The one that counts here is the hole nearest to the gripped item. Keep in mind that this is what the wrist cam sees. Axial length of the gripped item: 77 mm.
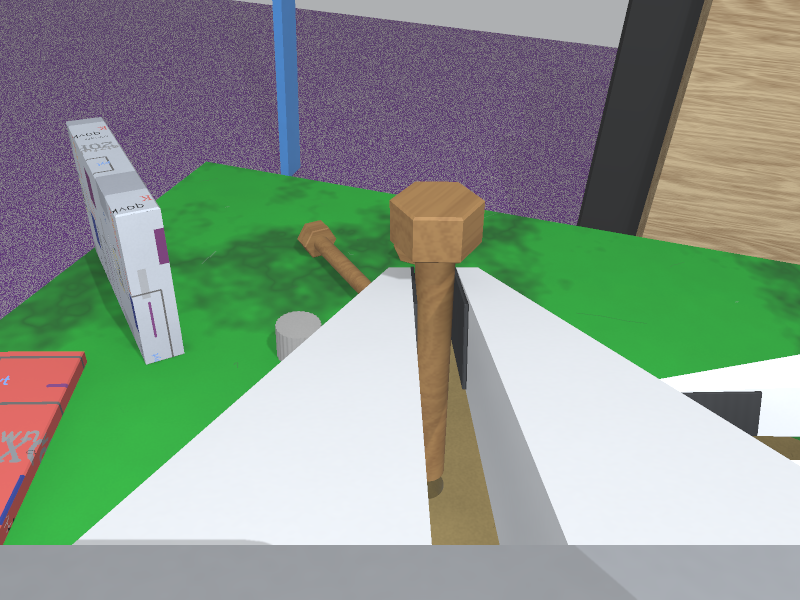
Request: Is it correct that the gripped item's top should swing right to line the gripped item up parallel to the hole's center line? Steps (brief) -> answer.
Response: Bottom at (427, 468)
50 mm back along its center line: (433, 313)
If it were straight, that would be at (446, 313)
The difference has a component of 12.5 px left
At about 4.63 px/mm, that's 12.5 / 4.63 = 2.7 mm
Its top leans asin(2.7 / 50) = 3° that way, so its bottom points right
Final answer: yes
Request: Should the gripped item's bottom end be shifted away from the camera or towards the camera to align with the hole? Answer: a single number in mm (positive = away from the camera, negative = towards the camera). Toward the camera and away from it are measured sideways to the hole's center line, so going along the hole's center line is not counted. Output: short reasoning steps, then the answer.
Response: Bottom at (427, 468), hole at (423, 483)
Gap along the axis ≈ 8.7 mm
Pushed straight in, it lands at (425, 490)
Its miss has a component of 7.2 px towards the camera
Scale that way ≈ 2.97 px/mm
Offset = 7.2 / 2.97 = 2.4 mm
Final answer: 2.4
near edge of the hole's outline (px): (422, 499)
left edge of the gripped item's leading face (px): (412, 467)
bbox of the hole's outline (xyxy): [404, 467, 443, 499]
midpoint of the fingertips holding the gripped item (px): (432, 301)
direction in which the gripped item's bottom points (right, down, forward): [0.00, 0.82, 0.58]
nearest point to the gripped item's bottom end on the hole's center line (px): (426, 461)
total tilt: 3 deg
